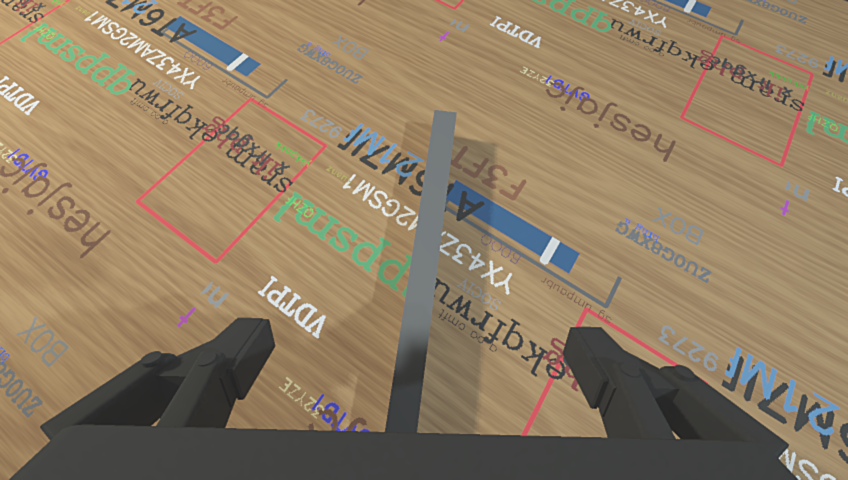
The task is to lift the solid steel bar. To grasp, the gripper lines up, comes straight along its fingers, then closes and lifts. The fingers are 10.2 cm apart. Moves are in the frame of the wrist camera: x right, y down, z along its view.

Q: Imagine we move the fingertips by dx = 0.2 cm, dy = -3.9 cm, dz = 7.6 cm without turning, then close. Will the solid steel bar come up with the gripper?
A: No.

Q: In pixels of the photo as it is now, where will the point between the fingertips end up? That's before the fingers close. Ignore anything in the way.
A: (424, 230)

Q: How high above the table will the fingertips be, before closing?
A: 3.5 cm
